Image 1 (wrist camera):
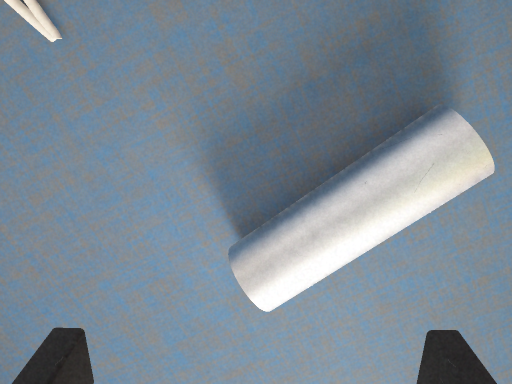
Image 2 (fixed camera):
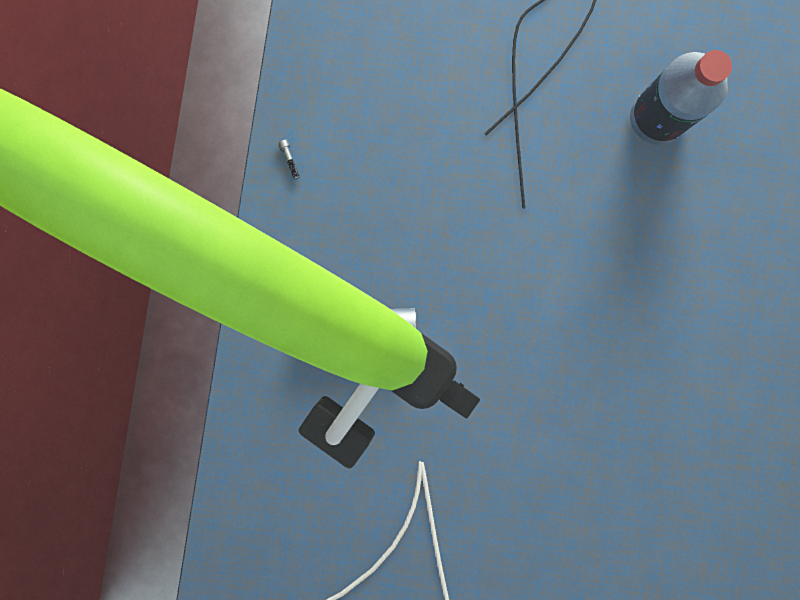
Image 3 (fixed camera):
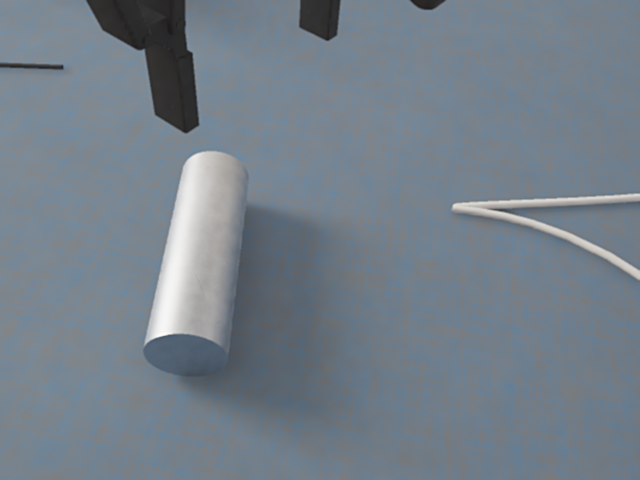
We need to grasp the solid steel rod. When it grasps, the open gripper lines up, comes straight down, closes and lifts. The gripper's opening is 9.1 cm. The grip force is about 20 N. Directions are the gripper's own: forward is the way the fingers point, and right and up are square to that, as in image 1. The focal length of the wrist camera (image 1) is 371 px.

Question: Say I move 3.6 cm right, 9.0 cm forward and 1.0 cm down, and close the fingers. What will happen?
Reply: A finger hits the solid steel rod on the way in.
